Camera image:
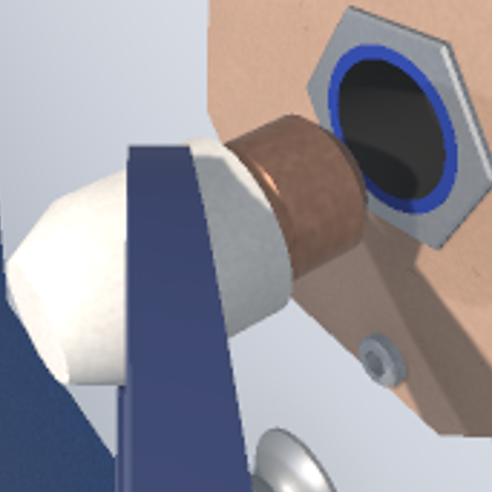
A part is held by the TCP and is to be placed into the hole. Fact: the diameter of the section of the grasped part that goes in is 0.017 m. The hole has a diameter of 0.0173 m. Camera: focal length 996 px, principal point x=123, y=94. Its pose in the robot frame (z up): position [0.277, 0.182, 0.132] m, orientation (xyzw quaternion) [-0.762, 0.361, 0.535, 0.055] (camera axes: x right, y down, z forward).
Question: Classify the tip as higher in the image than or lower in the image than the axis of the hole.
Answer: lower
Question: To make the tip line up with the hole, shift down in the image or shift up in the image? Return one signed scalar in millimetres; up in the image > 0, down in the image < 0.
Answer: 2
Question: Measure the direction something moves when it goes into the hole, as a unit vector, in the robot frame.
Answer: [0.00, 0.00, -1.00]
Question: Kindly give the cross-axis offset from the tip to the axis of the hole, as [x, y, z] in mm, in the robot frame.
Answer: [3.9, 0.7, 0.0]
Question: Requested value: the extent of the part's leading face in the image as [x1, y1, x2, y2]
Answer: [300, 126, 367, 221]
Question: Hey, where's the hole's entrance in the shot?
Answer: x=388, y=129
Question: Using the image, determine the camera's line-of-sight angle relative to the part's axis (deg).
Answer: 60°
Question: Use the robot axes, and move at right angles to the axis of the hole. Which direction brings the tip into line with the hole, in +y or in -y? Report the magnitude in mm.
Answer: +y, 1 mm
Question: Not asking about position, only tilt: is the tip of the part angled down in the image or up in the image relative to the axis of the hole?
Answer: up
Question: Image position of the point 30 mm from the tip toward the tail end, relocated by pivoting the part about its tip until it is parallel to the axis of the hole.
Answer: x=108, y=272
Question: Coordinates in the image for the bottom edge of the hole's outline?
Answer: x=421, y=198
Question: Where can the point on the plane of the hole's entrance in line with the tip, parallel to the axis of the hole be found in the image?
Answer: x=380, y=153
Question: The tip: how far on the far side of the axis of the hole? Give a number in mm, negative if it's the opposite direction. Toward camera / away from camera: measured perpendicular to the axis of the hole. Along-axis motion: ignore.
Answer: 3
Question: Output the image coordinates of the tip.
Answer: x=332, y=174
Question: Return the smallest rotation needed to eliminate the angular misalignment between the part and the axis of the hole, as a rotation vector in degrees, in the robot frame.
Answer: [-1, 5, 0]
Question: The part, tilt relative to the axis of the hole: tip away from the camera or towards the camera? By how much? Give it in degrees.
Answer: towards, 4°
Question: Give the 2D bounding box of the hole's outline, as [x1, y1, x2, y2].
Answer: [338, 58, 445, 200]
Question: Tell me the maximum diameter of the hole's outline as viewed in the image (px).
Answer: 151 px
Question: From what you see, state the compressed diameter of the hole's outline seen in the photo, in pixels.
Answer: 94 px
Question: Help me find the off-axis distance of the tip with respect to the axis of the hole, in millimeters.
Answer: 4 mm
